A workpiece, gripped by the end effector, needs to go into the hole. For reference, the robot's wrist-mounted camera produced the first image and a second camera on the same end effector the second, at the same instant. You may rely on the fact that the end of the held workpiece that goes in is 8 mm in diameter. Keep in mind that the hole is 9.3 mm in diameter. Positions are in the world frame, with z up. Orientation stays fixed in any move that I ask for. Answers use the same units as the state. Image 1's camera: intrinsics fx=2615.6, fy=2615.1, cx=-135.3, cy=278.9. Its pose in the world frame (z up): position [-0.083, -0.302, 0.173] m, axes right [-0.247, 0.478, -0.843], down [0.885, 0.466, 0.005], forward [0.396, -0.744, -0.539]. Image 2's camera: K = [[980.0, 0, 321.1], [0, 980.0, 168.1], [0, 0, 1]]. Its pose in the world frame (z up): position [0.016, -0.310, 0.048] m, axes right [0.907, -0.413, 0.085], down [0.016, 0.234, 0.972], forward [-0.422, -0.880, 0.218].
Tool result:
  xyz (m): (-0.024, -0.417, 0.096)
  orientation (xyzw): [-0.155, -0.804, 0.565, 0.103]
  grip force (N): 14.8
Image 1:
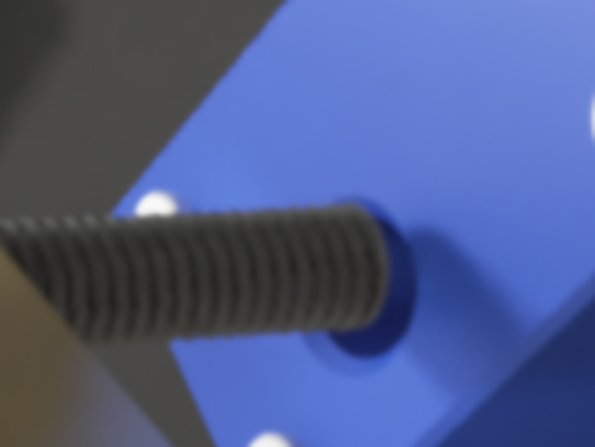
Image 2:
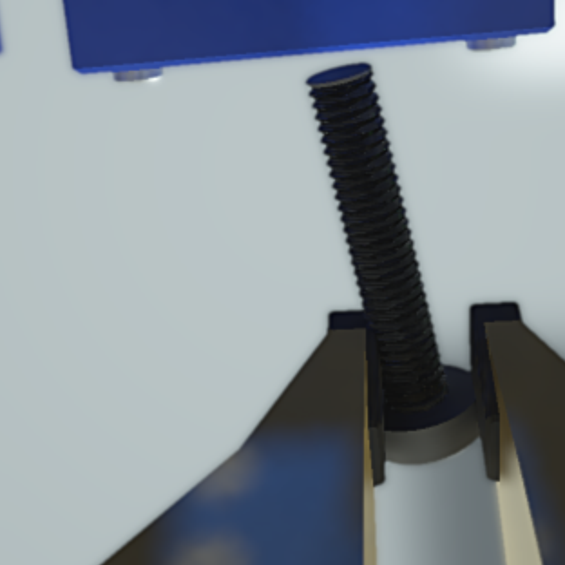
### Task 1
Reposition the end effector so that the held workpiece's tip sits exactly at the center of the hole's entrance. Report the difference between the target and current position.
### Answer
(0.003, -0.003, -0.003)
